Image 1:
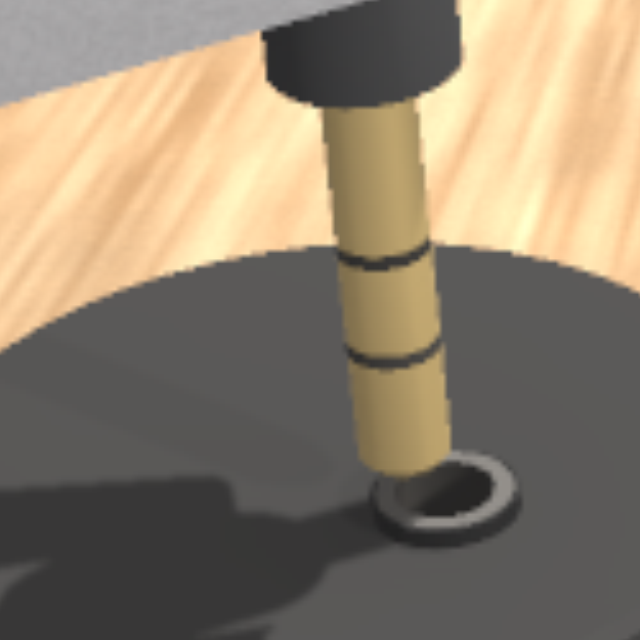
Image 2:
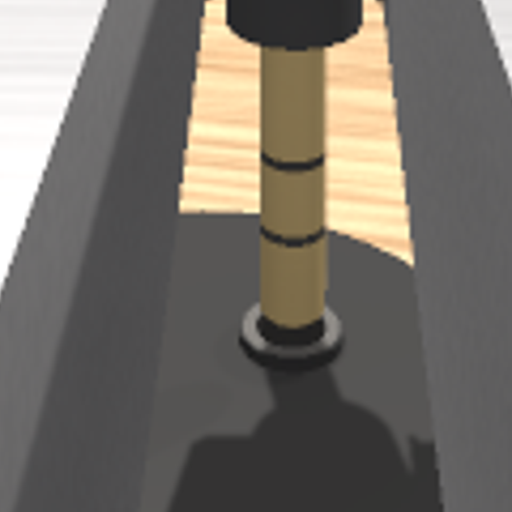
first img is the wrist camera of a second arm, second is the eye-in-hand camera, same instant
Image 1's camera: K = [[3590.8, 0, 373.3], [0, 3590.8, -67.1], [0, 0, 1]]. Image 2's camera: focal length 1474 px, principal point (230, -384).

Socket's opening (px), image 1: (444, 489)
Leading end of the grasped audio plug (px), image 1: (405, 460)
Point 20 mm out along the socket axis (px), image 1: (418, 232)
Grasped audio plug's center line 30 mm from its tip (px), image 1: (364, 64)
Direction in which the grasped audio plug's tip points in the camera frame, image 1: [0.09, 0.91, 0.40]
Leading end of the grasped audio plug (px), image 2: (292, 314)
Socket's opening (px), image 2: (291, 326)
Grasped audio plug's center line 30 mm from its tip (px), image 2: (293, 21)
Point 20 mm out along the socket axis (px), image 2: (292, 136)
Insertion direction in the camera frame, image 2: [0.00, 0.99, 0.14]
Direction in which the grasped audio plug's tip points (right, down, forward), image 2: [0.00, 0.99, 0.14]
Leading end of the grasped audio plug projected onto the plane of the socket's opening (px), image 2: (292, 341)
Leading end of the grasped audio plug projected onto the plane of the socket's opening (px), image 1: (409, 496)
